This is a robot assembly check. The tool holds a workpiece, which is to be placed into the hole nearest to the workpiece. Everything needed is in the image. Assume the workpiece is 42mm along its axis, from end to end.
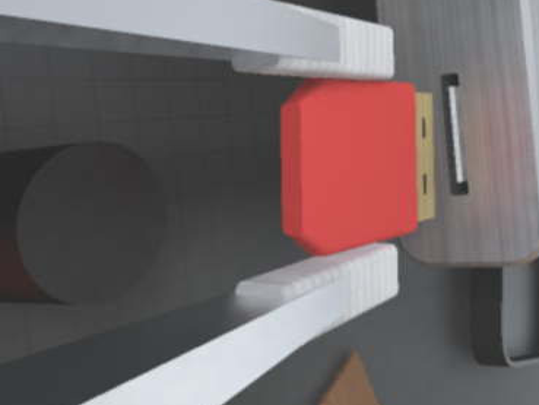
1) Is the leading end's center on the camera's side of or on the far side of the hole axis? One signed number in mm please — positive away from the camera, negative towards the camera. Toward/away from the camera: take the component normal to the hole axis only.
4.0
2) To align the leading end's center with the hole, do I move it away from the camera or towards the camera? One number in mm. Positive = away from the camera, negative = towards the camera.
-4.0
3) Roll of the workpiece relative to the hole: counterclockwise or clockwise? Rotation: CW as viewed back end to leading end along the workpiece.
Clockwise
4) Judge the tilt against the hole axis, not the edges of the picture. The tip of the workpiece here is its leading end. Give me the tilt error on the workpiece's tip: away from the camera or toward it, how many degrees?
Toward the camera, 6.9°
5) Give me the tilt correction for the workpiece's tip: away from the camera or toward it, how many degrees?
Away from the camera, 6.9°
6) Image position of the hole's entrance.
(454, 134)
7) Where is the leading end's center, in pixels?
(426, 155)
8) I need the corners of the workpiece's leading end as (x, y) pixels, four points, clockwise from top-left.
(418, 93), (433, 92), (435, 217), (420, 216)
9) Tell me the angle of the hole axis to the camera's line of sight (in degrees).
24.7°
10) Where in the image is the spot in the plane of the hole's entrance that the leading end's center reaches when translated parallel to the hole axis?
(441, 153)
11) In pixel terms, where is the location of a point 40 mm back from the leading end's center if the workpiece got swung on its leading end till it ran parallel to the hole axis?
(321, 169)
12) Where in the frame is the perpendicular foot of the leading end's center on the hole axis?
(440, 135)
